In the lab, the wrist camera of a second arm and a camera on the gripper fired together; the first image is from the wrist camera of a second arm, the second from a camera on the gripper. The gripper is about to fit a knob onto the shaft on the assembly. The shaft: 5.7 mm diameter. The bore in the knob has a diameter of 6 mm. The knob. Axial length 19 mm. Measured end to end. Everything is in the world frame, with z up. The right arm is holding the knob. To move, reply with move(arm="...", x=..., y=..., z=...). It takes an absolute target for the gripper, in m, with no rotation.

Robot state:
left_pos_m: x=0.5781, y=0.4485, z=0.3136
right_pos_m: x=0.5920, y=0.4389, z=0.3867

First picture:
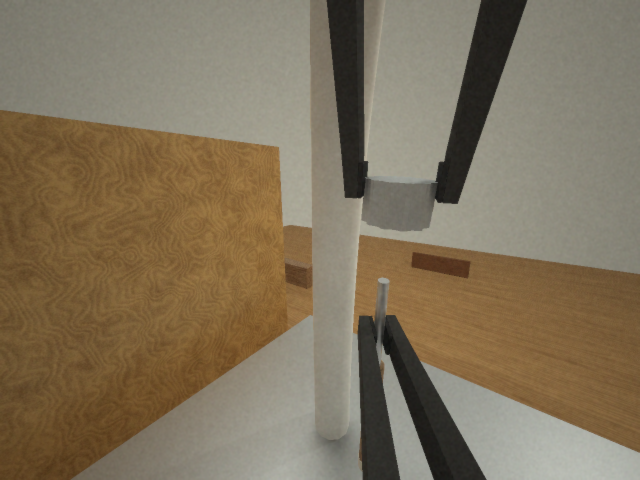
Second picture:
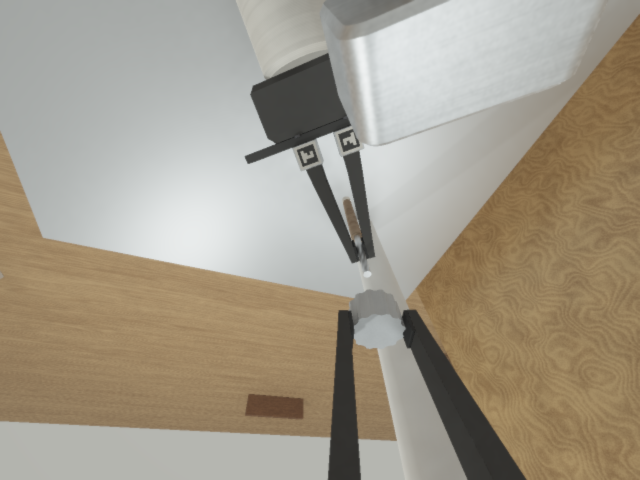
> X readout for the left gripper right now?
0.5781
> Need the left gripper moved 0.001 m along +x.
move(arm="left", x=0.5791, y=0.4485, z=0.3136)
